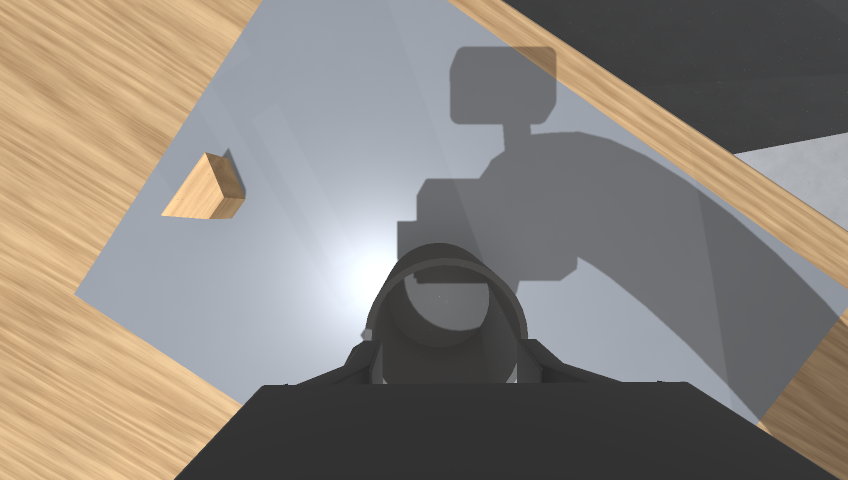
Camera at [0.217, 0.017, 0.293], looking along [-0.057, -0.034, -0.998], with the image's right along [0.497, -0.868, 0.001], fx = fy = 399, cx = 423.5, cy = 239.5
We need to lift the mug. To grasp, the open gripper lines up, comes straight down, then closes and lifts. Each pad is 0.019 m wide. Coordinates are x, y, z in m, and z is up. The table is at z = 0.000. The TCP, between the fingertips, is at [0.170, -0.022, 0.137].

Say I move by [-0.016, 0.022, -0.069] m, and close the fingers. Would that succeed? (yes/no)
yes

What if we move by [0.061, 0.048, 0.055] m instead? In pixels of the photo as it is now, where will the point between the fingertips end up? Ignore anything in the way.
[419, 145]

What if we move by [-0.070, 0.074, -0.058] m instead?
[263, 365]

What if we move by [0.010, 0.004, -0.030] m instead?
[448, 316]

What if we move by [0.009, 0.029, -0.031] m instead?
[401, 291]
